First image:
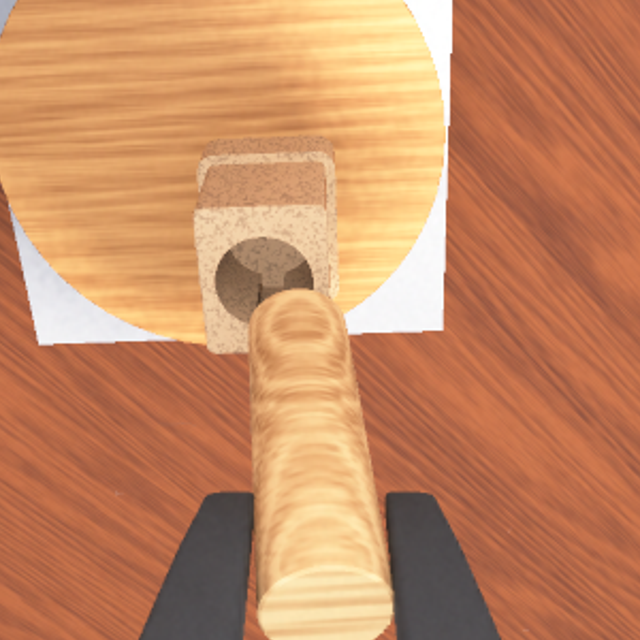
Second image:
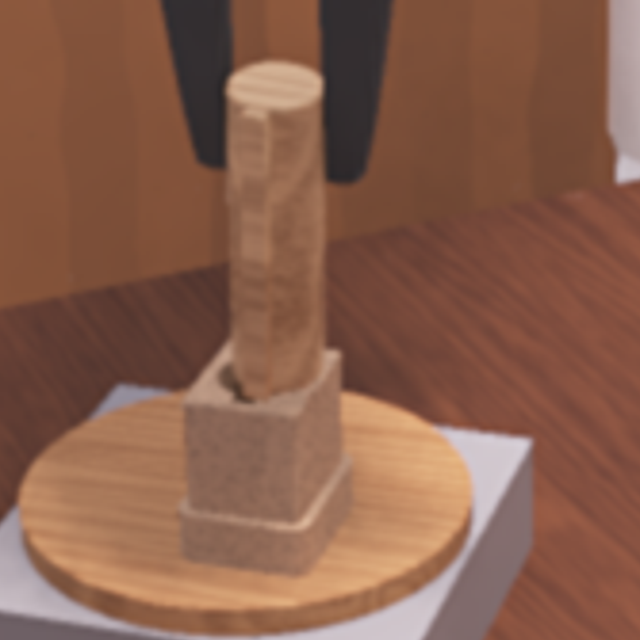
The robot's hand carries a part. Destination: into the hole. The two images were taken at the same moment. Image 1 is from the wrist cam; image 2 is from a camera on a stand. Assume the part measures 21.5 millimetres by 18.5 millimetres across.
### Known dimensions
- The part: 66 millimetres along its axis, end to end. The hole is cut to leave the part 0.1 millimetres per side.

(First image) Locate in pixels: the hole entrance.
(264, 283)
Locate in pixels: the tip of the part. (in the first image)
(297, 329)
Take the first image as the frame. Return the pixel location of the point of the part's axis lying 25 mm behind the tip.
(306, 414)
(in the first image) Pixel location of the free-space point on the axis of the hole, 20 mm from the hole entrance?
(258, 332)
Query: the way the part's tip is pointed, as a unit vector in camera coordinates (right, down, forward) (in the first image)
[-0.08, -0.60, 0.80]
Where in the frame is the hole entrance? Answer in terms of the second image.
(262, 375)
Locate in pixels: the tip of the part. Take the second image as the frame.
(277, 368)
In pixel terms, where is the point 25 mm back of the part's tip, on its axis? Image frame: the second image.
(277, 265)
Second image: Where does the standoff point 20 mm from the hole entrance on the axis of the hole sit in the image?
(258, 288)
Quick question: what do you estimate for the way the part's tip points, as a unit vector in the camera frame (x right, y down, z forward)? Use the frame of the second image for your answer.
[0.02, 0.83, 0.55]
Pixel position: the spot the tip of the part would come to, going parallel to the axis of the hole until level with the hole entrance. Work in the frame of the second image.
(278, 394)
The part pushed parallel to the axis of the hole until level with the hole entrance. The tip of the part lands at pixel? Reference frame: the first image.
(297, 314)
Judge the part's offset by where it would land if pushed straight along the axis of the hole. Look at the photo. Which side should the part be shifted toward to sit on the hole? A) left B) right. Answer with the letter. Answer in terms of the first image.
A
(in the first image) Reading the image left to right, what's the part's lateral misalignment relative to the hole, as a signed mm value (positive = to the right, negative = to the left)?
+7 mm
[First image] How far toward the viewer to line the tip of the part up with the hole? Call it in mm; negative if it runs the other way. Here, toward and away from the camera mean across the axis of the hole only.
+6
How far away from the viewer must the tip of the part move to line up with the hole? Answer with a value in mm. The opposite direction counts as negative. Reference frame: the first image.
-6
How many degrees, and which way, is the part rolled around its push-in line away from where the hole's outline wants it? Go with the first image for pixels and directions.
2° clockwise.
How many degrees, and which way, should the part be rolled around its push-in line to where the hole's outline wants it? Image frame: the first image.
2° counterclockwise.
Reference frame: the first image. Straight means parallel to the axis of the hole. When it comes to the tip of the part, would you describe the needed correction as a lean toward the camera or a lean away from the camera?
Away
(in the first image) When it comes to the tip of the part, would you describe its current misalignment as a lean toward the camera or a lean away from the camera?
Toward
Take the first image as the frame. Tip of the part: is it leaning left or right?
Left.
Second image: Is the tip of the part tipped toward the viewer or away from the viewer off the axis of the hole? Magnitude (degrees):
8° away
